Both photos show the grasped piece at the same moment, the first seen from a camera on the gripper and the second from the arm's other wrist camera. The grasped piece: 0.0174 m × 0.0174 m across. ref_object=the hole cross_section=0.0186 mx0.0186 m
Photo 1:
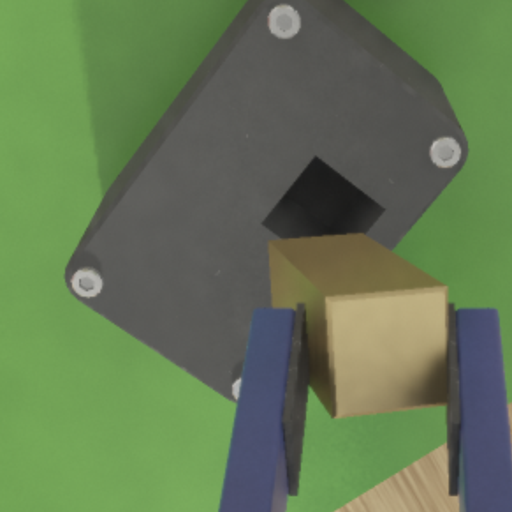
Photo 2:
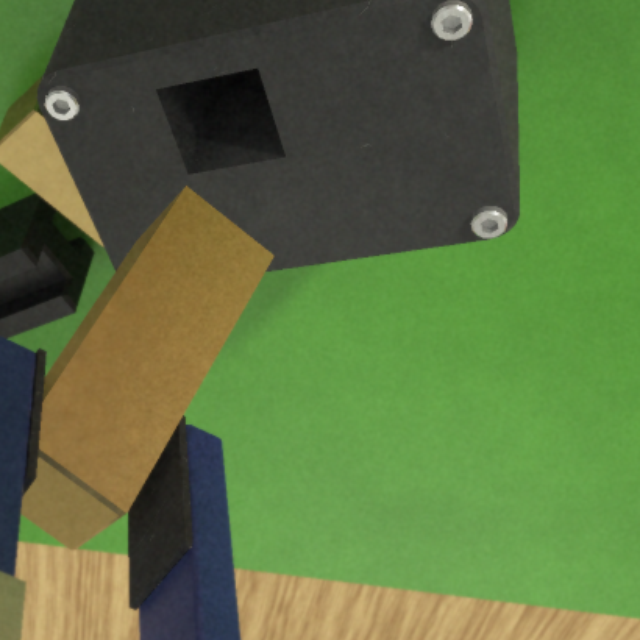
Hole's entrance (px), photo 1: (323, 216)
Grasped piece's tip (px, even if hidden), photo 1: (317, 283)
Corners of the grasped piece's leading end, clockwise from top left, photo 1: (271, 243), (358, 236), (362, 322), (276, 330)
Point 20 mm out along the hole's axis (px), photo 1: (324, 249)
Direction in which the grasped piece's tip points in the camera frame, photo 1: [-0.27, -0.24, 0.93]
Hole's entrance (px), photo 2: (221, 123)
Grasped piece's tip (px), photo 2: (204, 245)
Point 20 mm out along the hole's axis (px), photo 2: (204, 194)
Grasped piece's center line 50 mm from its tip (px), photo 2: (59, 478)
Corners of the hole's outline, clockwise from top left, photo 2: (155, 89), (257, 67), (285, 157), (188, 174)
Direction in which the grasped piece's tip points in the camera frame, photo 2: [0.43, -0.72, 0.54]
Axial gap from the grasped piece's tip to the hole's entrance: 33.7 mm
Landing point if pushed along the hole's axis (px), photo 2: (233, 121)
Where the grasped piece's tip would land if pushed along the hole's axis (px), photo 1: (316, 224)
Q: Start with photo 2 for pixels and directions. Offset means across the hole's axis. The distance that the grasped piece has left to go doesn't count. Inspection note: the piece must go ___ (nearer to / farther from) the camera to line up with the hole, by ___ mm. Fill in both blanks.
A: Farther from, 1.0 mm
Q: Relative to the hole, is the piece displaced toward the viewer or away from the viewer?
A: Toward the viewer
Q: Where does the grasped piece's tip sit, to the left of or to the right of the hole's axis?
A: Right
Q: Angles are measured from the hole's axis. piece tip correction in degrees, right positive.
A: -14
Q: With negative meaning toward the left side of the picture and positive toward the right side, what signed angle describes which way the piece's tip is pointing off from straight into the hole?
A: +14°
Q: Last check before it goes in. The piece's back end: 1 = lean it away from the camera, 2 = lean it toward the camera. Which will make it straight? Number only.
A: 2
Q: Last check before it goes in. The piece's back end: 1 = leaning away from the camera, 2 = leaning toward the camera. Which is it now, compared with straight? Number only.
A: 1
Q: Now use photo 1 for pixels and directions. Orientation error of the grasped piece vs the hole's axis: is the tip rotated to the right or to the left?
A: Left
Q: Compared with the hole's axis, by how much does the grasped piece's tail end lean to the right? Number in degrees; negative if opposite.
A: 11
